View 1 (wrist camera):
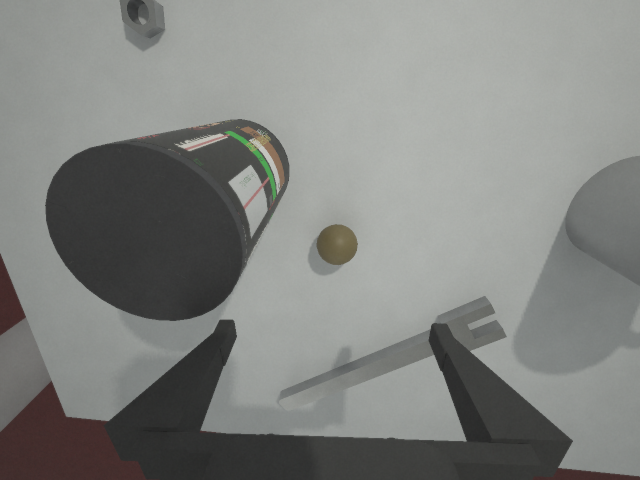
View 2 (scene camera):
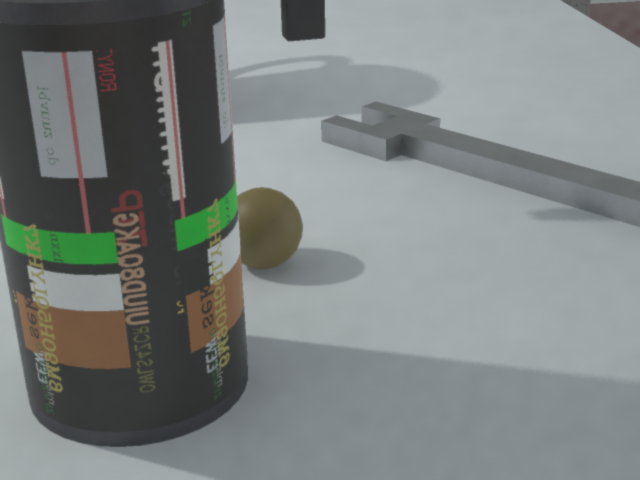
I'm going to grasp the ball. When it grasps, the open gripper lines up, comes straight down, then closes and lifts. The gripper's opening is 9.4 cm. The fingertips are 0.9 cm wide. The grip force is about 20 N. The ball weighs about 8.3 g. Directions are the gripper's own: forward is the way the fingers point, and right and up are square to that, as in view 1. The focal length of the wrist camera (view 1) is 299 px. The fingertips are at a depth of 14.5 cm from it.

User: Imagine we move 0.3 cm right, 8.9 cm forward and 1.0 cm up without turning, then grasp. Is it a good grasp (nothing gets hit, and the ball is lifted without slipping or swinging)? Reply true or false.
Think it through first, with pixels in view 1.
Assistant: Open fingertips: (273, 235) and (400, 235)
Their height above the table: 0.9 cm
Way in: clear.
The fingers overlap it by 2.1 cm from their tips.
Width at the pads: 2.9 cm
Once gripped, the pads press on it head-on.
Weight: about 8.3 g
Center of mass: (337, 244), 0.5 cm horizontally from the middle of where it's gripped
The pads can hold that.
Answer: true

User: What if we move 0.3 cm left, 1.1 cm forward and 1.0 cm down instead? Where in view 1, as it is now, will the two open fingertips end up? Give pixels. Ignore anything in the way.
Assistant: (238, 328) and (414, 331)

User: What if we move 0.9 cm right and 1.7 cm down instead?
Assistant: (258, 354) and (443, 358)

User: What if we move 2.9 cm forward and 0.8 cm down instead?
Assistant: (252, 305) and (412, 307)
